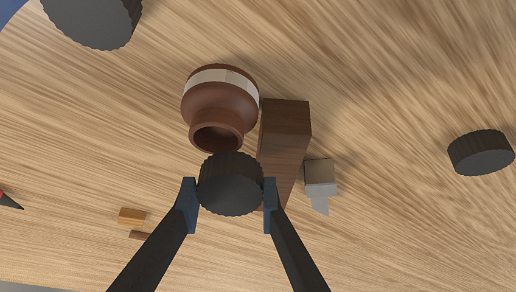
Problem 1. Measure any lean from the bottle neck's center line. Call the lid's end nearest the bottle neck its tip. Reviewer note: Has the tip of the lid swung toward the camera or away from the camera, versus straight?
The tip has swung 14° away from the camera.
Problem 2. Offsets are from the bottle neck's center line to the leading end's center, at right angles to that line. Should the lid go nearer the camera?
Yes
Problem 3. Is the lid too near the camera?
No
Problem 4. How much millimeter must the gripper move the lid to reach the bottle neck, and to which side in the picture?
10 mm to the left
